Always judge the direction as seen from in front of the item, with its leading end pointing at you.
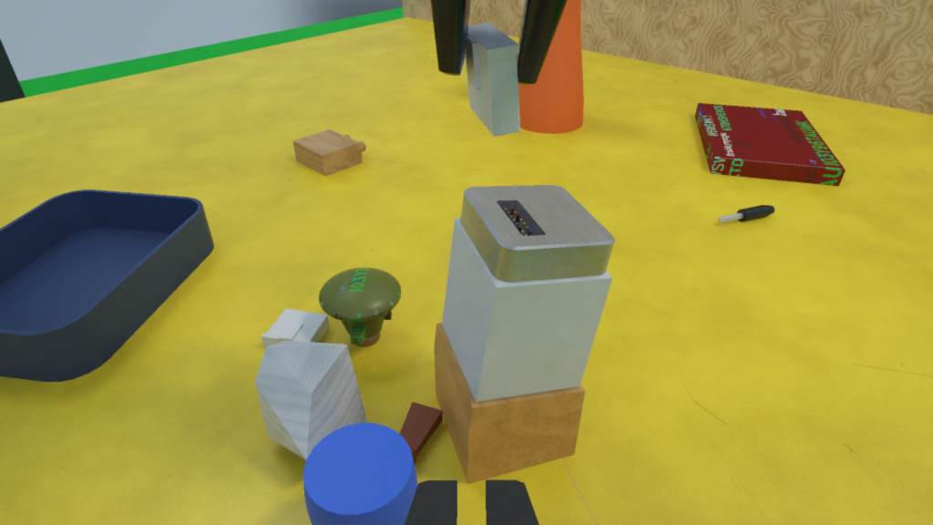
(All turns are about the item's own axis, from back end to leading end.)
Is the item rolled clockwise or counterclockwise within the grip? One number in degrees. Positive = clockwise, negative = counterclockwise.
21

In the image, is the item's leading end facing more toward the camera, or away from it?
Away
